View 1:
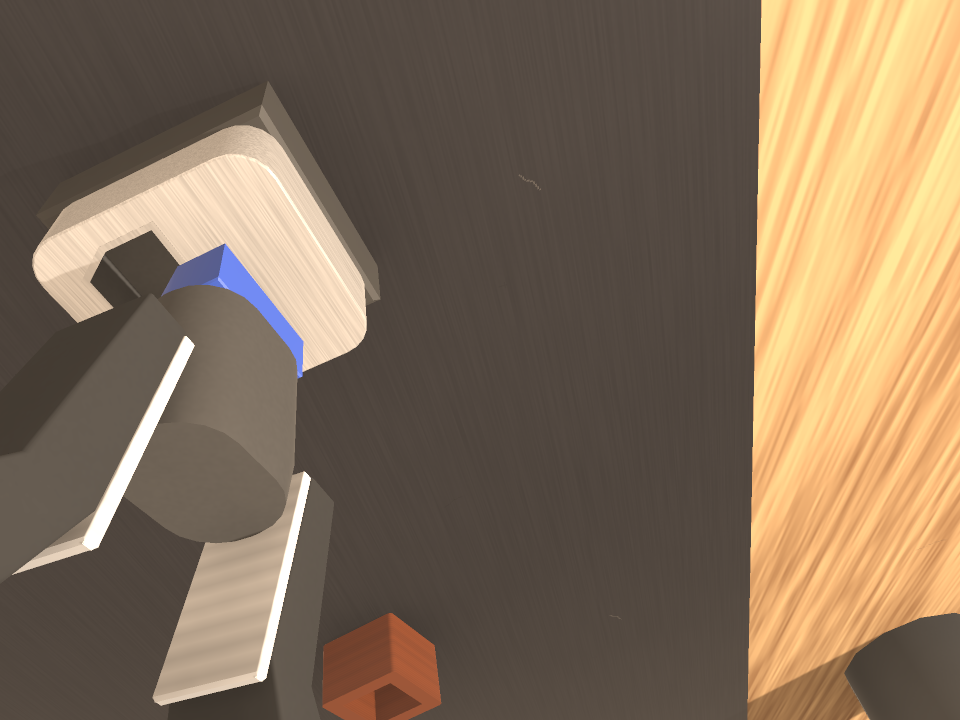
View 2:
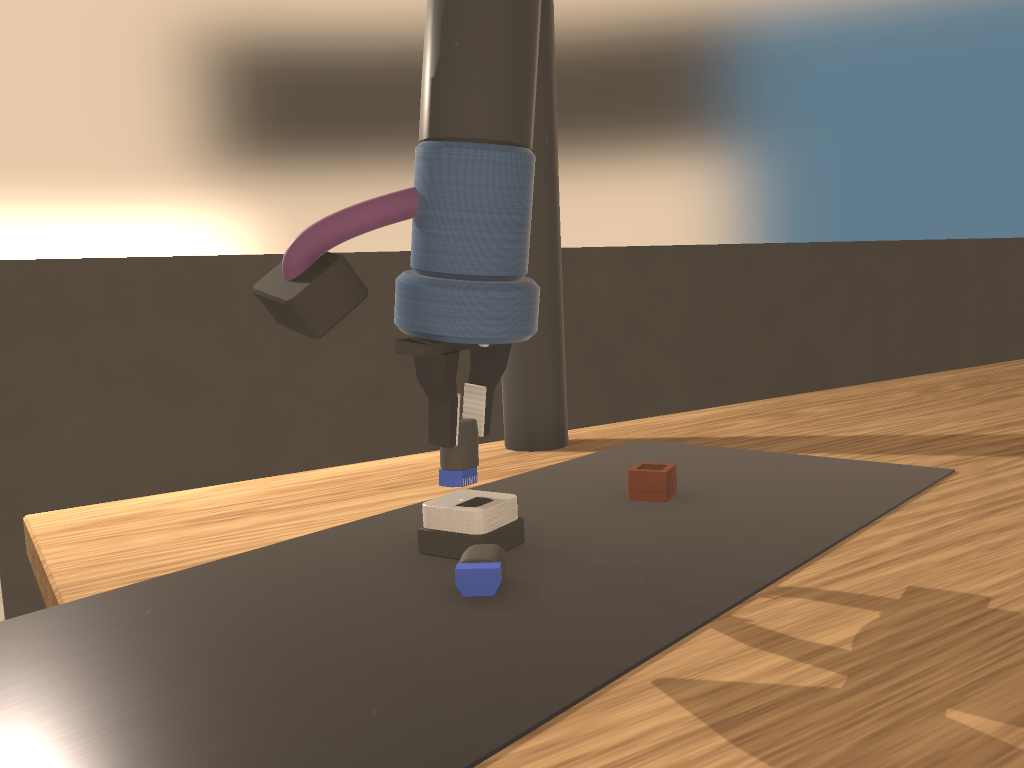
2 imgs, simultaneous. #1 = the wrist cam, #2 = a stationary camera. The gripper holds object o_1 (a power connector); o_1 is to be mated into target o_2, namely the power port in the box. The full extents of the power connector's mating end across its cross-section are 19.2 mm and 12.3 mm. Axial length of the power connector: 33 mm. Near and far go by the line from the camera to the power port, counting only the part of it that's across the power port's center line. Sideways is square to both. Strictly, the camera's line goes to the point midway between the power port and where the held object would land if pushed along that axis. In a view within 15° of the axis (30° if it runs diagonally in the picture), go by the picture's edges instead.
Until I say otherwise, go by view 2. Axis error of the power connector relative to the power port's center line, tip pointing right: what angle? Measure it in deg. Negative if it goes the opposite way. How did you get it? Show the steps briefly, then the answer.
Tip at (460, 484)
20 mm back along its center line: (459, 445)
If it were straight, that would be at (458, 445)
The difference has a component of 1.3 px right
At about 1.97 px/mm, that's 1.3 / 1.97 = 0.7 mm
Its tail end leans asin(0.7 / 20) = 2° that way, so its tip points left
Final answer: -2
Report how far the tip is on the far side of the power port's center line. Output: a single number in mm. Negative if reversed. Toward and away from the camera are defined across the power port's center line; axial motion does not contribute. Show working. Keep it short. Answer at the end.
View 2: tip at (460, 484), power port at (476, 502)
View 1: tip at (229, 311), power port at (157, 299)
Let g be the gap along the axis, d the offset away from view 2's camera, and s the offset to the right in view 2
s ≈ -7.6 mm
In view 2 it looks 9.8 mm out along the axis: 0.97 g + 0.24 d = 9.8
In view 1 it looks 9.3 mm across the axis (right is positive): 1.0 d - 0.03 s = 9.3
Solving: g = 7.9 mm, d = 9.1 mm
Final answer: +9.1
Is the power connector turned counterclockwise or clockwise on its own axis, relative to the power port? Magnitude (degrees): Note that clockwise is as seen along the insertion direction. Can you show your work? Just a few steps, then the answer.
Across its tip, its midline runs from (450, 483) to (470, 485)
Matched to the power port, that would run from (450, 482) to (469, 485)
So it's rolled about 1° counterclockwise
Final answer: 1° counterclockwise
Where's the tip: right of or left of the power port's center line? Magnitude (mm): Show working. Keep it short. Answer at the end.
Tip at (460, 484), power port at (476, 502)
Gap along the axis ≈ 7.9 mm
Pushed straight in, it lands at (460, 499)
Its miss has a component of 15.0 px left
Scale that way ≈ 1.98 px/mm
Offset = 15.0 / 1.98 = 7.6 mm
Final answer: 7.6 mm left
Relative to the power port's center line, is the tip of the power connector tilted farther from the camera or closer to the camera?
Closer
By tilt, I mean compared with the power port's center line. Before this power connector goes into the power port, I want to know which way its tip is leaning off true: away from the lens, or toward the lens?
Toward the lens
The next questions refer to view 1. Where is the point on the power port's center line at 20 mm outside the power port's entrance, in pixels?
(126, 382)
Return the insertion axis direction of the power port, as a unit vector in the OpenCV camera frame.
[-0.16, -0.60, 0.79]
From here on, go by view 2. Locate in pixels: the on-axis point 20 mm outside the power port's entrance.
(474, 463)
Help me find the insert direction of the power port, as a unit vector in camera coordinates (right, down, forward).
[0.05, 0.99, 0.11]
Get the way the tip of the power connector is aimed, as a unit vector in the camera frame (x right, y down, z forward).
[0.02, 1.00, 0.07]
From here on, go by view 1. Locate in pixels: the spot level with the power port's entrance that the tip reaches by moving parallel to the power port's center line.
(235, 283)
